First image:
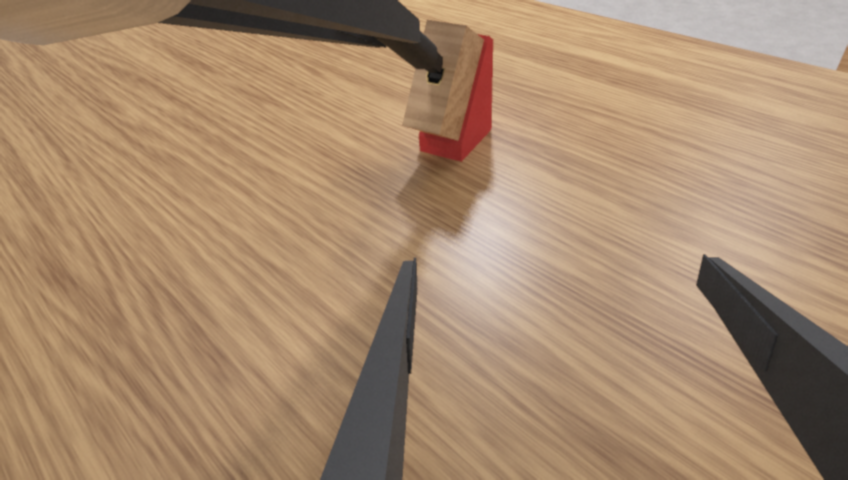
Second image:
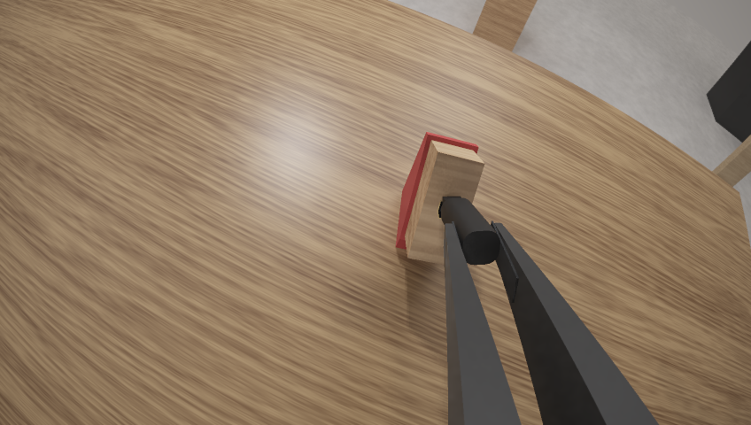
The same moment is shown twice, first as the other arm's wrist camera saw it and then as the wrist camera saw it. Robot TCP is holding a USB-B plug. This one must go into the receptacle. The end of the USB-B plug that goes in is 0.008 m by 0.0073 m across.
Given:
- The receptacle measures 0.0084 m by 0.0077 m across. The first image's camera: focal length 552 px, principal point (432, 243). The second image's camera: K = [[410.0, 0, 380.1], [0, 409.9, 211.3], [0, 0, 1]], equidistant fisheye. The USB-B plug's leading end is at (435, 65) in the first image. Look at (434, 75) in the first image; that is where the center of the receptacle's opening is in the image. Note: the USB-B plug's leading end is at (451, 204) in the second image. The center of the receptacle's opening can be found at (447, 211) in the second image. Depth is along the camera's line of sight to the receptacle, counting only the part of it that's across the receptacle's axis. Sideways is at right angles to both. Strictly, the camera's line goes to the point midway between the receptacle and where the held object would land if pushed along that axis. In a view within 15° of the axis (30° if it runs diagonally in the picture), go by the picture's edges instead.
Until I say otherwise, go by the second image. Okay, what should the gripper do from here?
Tilt the USB-B plug's back end 4° left and 5° farther from the camera, pivoting on its leading end. Roll it 14° clockwise, as seen from its back end. Move the USB-B plug 3 mm left and 3 mm farther from the camera. Then slide it straight in.
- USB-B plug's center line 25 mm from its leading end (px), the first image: (412, 46)
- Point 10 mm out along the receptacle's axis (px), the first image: (425, 70)
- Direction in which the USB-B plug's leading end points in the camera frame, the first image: [0.41, 0.05, 0.91]
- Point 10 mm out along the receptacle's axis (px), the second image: (451, 219)
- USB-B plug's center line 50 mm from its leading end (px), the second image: (479, 245)
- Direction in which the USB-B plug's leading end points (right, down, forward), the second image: [-0.03, -0.29, 0.96]
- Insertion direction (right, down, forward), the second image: [0.00, -0.38, 0.92]
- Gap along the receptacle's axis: 2 mm
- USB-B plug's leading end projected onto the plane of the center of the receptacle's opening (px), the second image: (450, 202)
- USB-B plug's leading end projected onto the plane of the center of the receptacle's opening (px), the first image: (437, 66)
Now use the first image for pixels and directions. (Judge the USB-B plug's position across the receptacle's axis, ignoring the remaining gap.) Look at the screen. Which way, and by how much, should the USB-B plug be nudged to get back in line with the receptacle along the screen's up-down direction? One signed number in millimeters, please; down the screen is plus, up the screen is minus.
+4 mm
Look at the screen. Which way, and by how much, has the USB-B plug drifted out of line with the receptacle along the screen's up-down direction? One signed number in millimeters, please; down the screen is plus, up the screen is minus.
-4 mm
